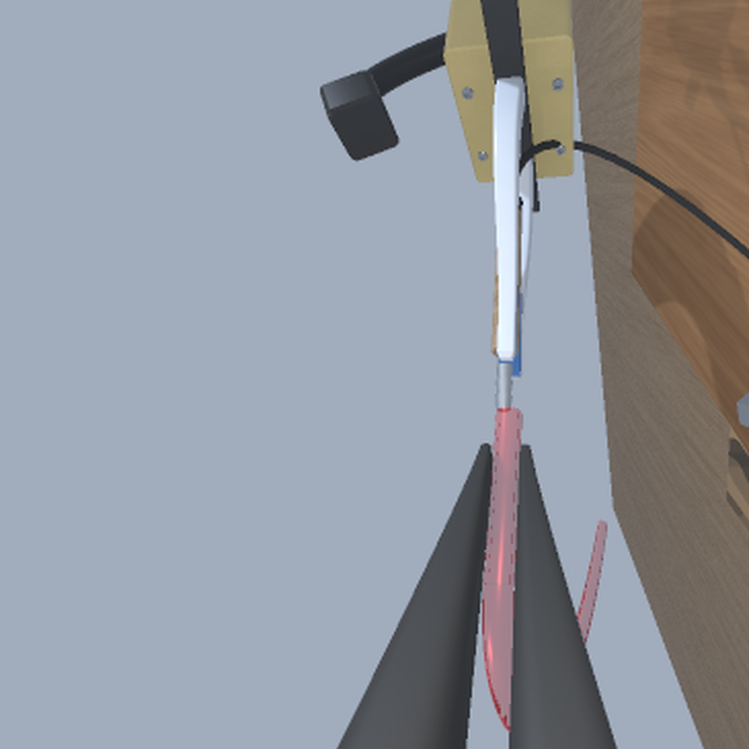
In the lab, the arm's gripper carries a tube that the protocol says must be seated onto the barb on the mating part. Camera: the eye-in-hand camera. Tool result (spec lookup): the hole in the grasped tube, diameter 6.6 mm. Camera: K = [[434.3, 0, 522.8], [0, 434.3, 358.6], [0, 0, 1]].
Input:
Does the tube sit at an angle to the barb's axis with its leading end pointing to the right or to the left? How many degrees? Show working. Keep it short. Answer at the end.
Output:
Leading end at (509, 411)
50 mm back along its center line: (499, 572)
If it were straight, that would be at (504, 572)
The difference has a component of 5.1 px to the left
At about 3.38 px/mm, that's 5.1 / 3.38 = 1.5 mm
Its back end leans asin(1.5 / 50) = 2° that way, so its leading end points to the right
=> Right, 2°
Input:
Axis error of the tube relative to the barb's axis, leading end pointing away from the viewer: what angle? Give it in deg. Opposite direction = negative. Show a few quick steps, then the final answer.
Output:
If it were straight, the tube would be seen about 73° from end-on
It's seen about 69° from end-on
Its back end leans 73 - 69 = 4° toward the viewer, so its leading end points away from the viewer
=> +4
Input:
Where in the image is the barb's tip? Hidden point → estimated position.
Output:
(503, 410)
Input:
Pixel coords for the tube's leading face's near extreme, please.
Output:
(509, 406)
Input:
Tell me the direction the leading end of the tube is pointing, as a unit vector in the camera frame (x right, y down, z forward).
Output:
[0.04, -0.89, 0.46]
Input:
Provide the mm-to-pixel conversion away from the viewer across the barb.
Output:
0.9
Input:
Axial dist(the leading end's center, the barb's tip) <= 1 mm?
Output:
Yes
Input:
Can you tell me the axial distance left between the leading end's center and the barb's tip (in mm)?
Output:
0.4 mm
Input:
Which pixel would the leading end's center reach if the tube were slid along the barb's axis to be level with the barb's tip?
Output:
(509, 410)
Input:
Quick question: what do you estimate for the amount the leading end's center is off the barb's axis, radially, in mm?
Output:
2.1 mm
